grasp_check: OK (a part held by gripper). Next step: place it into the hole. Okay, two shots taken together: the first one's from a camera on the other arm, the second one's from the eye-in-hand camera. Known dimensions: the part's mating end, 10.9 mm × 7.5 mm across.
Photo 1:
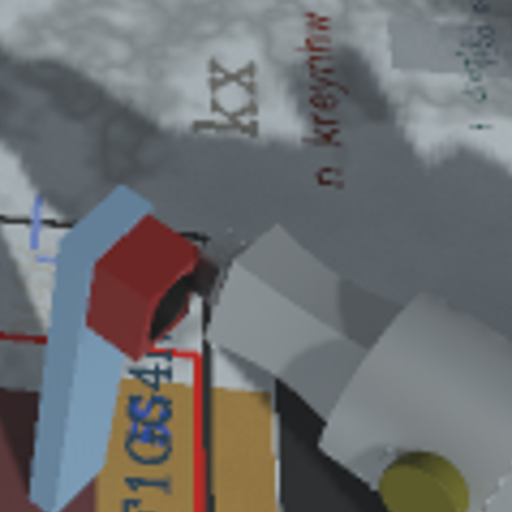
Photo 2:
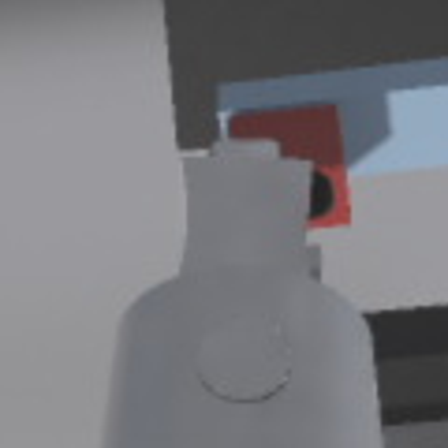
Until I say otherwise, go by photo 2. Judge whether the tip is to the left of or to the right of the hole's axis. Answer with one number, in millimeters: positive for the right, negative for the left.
-5.9

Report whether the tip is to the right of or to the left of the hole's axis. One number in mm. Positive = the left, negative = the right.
5.9
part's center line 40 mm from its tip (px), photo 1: [441, 415]

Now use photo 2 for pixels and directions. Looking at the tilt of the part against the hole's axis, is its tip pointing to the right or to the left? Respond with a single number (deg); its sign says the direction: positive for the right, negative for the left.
0.0
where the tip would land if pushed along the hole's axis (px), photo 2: [246, 158]
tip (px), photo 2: [246, 159]
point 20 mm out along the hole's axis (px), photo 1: [280, 384]
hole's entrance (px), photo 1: [169, 307]
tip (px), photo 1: [206, 258]
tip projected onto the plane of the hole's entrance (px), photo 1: [205, 258]
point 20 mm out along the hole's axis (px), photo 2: [292, 319]

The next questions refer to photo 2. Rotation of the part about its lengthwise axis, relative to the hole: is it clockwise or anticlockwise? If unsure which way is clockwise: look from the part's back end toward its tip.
clockwise

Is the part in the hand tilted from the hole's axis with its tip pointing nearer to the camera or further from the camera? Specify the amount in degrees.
0.0 deg

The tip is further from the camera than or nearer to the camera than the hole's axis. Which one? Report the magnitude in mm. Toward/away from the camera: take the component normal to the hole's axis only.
nearer, 7.2 mm
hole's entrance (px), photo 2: [288, 197]

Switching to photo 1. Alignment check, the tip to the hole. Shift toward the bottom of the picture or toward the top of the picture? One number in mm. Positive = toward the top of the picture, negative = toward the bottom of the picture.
-9.3

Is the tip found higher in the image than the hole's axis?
yes
